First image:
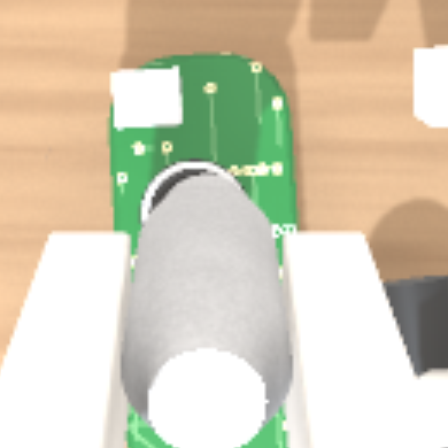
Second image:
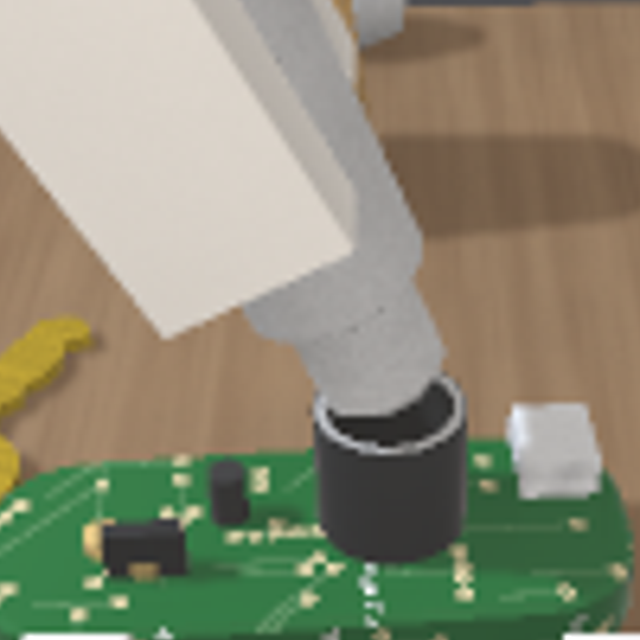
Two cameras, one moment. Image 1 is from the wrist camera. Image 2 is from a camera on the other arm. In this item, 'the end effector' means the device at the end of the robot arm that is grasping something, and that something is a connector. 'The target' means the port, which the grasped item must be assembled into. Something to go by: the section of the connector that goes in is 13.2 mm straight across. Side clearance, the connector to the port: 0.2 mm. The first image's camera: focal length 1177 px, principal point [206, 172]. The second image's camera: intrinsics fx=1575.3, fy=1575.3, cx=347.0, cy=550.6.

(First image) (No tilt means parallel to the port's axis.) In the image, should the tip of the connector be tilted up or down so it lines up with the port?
down

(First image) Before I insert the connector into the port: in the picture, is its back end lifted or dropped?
Dropped
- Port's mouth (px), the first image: [194, 214]
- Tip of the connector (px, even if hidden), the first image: [206, 213]
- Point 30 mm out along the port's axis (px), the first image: [188, 210]
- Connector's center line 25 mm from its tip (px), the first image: [206, 285]
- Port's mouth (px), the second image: [389, 406]
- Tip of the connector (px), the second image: [390, 385]
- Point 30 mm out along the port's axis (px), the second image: [385, 142]
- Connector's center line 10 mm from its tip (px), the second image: [351, 310]
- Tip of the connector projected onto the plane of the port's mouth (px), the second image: [390, 417]
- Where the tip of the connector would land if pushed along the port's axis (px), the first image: [207, 213]

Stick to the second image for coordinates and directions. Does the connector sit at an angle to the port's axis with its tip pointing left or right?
Right

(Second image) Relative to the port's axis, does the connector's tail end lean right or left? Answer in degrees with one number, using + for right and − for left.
-21.5
